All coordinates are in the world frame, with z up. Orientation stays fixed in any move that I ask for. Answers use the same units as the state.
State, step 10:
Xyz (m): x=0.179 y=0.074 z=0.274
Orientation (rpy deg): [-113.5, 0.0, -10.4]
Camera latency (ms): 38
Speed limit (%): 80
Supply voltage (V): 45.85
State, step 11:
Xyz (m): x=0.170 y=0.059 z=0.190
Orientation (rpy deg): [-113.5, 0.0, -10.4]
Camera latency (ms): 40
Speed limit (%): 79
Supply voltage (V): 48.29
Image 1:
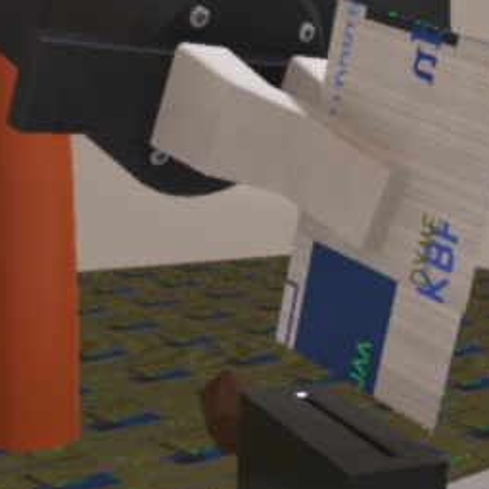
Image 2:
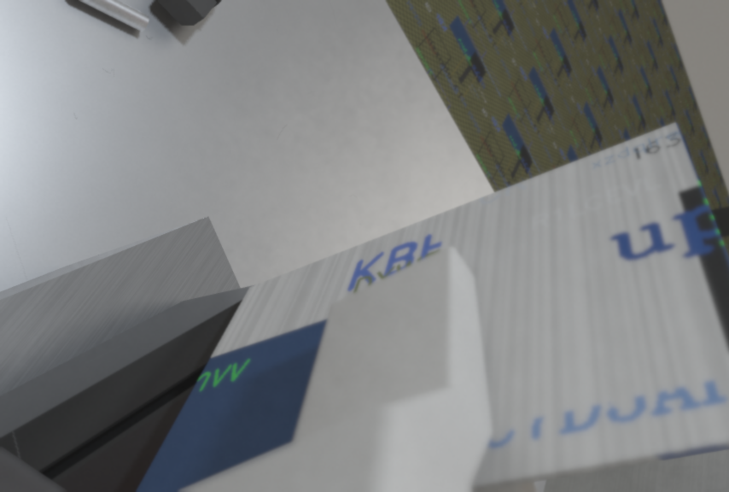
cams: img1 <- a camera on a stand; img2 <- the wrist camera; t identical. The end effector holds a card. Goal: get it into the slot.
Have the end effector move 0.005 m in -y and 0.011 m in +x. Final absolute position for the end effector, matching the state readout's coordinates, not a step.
x=0.181 y=0.054 z=0.190

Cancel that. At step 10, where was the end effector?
x=0.179 y=0.074 z=0.274

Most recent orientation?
[-113.5, 0.0, -10.4]
